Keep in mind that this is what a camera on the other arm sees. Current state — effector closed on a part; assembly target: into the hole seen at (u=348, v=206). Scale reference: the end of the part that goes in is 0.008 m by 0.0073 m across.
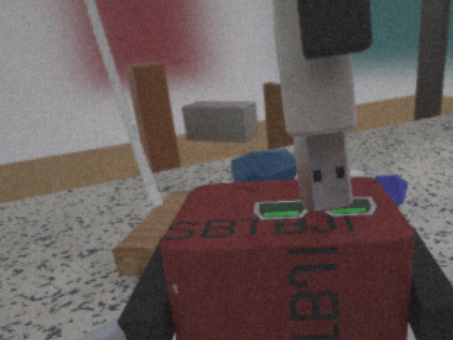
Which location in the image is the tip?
(327, 205)
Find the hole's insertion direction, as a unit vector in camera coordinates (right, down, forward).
[0.05, 0.92, 0.38]
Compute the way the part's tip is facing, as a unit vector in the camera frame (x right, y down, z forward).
[0.13, 0.95, 0.28]
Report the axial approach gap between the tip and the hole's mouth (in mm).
3.1 mm
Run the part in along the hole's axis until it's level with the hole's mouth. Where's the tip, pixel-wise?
(328, 222)
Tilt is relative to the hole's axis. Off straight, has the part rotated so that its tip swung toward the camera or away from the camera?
Toward the camera
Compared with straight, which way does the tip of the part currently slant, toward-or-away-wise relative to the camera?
Toward the camera
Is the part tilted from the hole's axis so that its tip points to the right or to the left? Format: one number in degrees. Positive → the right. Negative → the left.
5
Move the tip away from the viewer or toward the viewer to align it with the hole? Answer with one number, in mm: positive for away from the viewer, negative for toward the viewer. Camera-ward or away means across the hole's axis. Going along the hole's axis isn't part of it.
7.8
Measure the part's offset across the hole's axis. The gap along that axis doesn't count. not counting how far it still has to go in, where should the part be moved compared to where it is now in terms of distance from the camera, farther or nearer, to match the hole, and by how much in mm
farther, 7.8 mm
